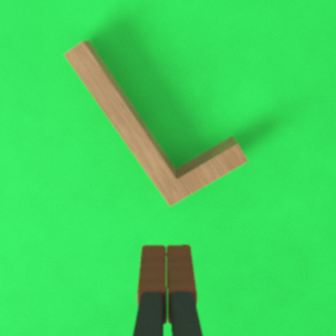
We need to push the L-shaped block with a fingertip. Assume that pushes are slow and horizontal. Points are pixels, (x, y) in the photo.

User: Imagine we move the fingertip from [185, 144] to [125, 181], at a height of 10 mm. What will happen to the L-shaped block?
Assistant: It slides, and turns clockwise by about 30° (seen from above).
